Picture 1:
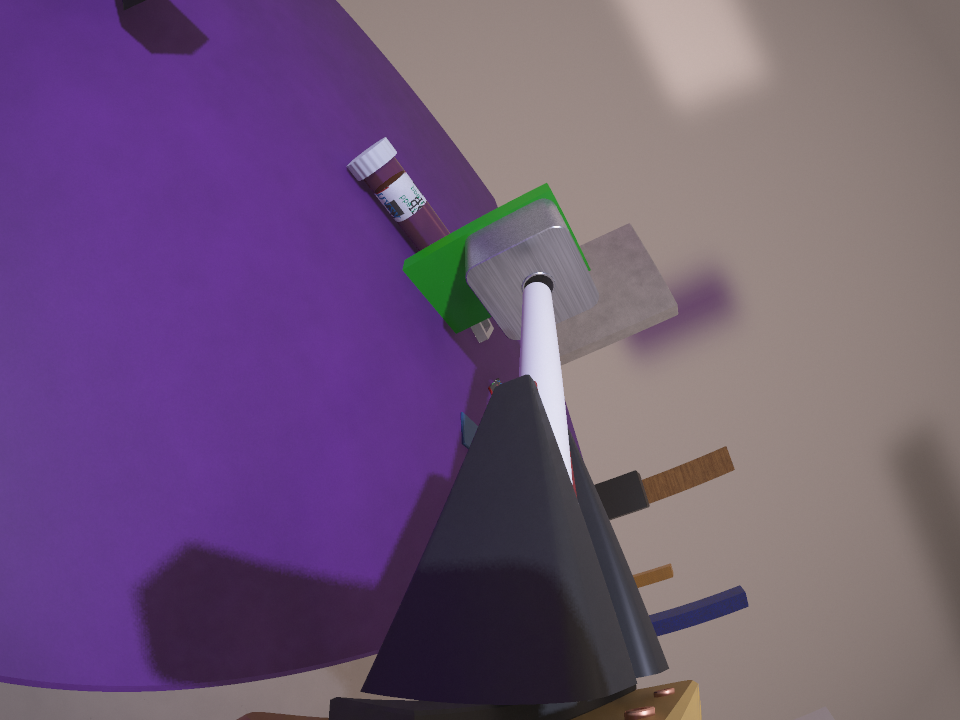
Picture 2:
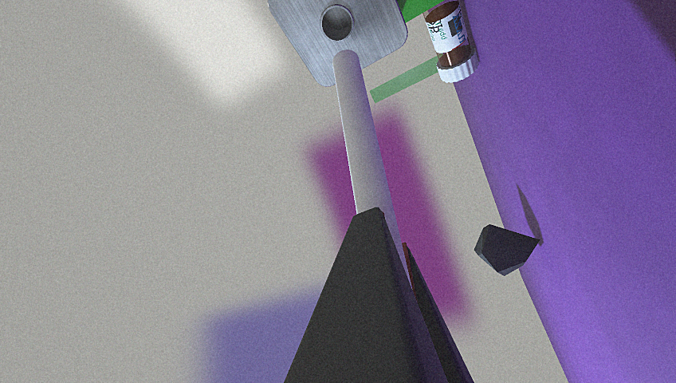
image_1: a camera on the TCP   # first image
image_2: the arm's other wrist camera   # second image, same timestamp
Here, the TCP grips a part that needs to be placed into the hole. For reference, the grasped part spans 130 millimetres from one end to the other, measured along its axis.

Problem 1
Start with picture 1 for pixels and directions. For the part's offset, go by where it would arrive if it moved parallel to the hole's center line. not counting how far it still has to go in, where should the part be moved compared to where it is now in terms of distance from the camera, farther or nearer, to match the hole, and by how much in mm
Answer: farther, 12.7 mm
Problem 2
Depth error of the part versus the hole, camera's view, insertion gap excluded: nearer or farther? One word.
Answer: nearer
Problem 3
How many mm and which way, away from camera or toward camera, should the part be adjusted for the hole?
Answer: 12.7 mm away from the camera.
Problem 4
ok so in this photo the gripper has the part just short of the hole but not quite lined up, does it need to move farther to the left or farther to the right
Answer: farther to the right
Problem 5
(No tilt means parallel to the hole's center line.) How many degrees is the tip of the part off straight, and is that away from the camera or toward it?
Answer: 16°, away from the camera
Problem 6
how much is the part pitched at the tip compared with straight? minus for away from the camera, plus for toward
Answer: -16°
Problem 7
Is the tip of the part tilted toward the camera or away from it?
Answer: away
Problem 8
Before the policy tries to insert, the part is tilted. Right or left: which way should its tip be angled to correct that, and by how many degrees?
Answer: Left, 4 degrees
